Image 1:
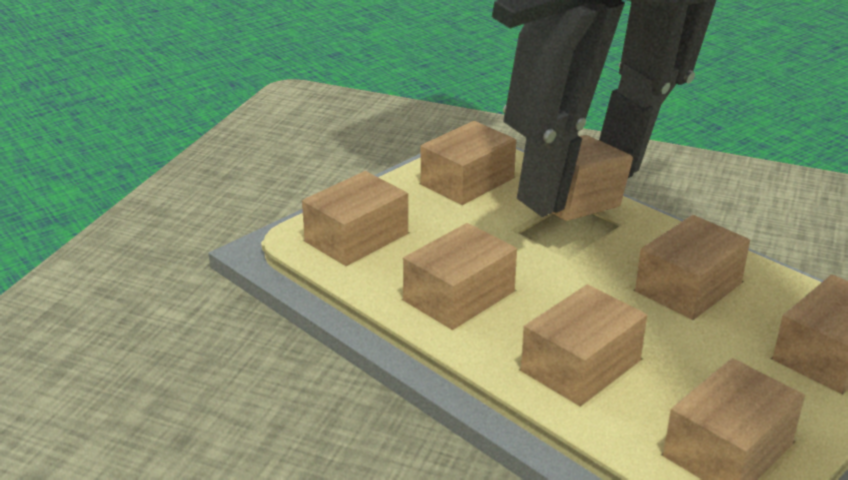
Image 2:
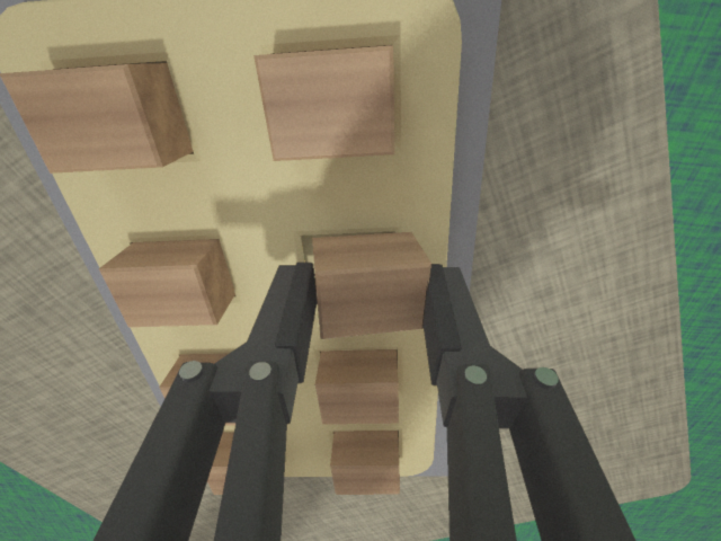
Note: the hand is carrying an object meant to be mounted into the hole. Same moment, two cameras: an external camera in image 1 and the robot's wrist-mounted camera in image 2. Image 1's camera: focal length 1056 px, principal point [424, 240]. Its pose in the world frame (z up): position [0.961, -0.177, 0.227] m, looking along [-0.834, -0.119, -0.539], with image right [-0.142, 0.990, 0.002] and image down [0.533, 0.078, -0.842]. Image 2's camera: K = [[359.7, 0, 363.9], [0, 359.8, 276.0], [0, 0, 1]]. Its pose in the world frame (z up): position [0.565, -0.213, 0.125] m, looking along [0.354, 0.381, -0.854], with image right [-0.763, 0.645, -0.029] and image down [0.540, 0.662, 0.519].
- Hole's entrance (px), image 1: [569, 226]
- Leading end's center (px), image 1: [570, 202]
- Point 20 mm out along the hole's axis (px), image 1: [573, 181]
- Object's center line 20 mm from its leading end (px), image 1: [581, 154]
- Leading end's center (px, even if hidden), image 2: [362, 265]
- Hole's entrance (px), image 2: [350, 266]
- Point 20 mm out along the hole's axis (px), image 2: [346, 297]
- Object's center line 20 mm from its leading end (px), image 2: [373, 300]
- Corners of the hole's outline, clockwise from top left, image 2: [299, 236], [395, 232], [396, 293], [309, 296]
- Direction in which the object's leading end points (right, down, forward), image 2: [-0.16, -0.52, 0.84]
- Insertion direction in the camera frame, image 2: [0.03, -0.52, 0.85]
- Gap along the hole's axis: 7.1 mm
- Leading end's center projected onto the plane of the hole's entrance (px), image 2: [362, 255]
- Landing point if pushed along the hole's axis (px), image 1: [569, 218]
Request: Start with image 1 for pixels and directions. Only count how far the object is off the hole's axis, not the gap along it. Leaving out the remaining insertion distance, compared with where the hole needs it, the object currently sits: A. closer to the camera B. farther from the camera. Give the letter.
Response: B
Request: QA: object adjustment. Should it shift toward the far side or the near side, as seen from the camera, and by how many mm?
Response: Near side, 6.2 mm
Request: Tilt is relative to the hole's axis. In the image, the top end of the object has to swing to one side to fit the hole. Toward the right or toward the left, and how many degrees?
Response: Toward the left, 7°
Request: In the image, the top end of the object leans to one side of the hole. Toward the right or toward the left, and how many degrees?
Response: Toward the right, 7°
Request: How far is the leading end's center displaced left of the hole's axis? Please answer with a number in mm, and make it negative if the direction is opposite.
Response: 0.4
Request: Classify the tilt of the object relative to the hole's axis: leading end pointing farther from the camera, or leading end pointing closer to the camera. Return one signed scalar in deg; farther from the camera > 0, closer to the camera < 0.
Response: -8
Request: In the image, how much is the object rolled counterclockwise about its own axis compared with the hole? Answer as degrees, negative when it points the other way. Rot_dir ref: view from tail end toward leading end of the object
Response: -4
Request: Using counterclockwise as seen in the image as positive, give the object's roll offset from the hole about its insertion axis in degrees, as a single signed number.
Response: -4
